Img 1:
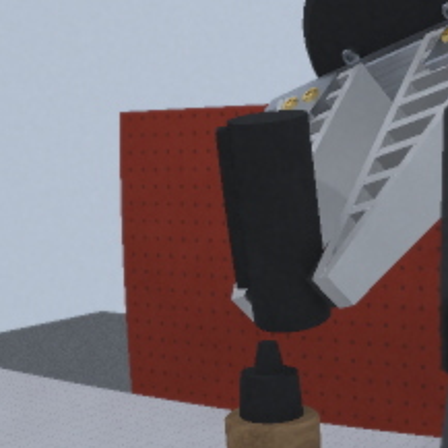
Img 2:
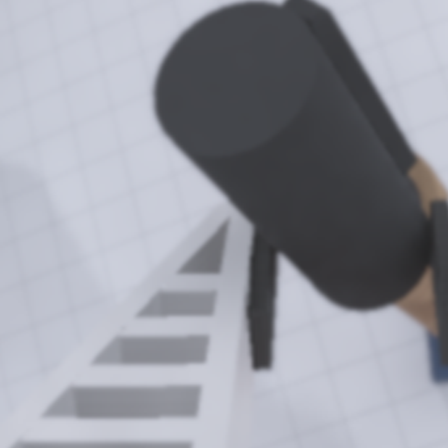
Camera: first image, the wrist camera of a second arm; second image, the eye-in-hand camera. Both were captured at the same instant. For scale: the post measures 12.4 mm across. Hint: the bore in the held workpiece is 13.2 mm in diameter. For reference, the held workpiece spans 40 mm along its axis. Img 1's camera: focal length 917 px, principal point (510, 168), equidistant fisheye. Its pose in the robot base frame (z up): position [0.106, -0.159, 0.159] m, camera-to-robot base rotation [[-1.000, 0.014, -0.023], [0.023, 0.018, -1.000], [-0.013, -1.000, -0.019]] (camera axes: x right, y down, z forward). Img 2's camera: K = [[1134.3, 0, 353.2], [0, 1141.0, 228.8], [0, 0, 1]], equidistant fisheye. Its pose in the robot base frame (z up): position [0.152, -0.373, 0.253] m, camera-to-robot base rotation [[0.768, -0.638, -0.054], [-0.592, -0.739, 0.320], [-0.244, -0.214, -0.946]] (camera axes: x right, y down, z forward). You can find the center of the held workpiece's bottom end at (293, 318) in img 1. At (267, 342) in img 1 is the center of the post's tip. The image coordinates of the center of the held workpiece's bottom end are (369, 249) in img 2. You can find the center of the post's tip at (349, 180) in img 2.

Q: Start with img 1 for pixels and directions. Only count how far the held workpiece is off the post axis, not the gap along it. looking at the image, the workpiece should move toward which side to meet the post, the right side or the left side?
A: the left side
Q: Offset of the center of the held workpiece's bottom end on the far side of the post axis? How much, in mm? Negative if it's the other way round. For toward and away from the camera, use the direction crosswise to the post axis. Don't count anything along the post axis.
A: 8.3
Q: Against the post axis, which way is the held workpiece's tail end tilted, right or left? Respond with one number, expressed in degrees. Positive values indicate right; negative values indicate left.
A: -6
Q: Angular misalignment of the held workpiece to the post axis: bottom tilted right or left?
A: Right
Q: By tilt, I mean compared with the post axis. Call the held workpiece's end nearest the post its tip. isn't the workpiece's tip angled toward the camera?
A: no
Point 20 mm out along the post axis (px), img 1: (263, 235)
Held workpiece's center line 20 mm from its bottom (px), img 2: (311, 174)
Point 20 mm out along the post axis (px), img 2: (301, 131)
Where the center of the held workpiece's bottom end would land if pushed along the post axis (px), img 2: (375, 253)
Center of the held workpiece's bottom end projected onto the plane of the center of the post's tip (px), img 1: (293, 332)
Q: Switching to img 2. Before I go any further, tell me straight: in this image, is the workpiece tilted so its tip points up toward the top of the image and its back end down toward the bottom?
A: No
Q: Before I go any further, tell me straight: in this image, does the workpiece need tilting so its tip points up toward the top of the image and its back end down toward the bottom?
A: Yes
